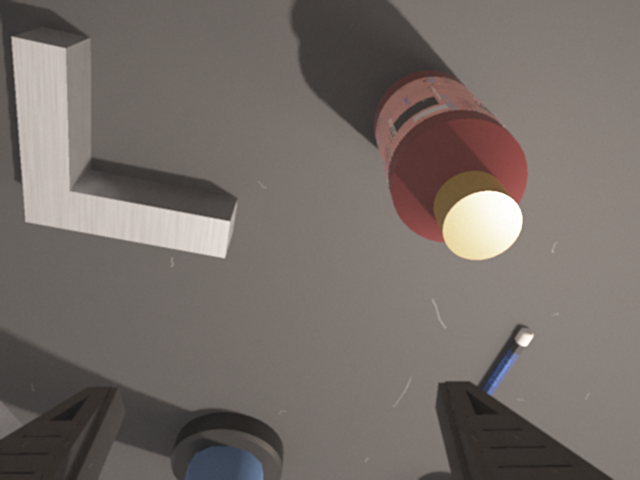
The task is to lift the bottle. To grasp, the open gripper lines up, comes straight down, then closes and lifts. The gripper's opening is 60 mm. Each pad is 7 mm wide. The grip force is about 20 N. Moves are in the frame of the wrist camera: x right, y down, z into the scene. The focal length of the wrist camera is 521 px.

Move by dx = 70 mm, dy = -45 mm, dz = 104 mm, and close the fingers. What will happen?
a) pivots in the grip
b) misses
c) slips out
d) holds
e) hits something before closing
d

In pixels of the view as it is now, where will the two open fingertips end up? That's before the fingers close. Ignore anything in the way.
[401, 204] and [555, 201]

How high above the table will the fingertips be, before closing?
105 mm
